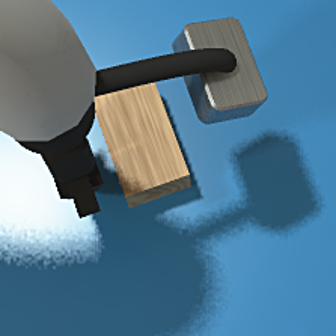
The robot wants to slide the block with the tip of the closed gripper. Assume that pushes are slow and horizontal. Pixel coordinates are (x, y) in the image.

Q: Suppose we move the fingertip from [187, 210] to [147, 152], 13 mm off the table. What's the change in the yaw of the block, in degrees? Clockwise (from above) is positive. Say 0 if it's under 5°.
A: 0
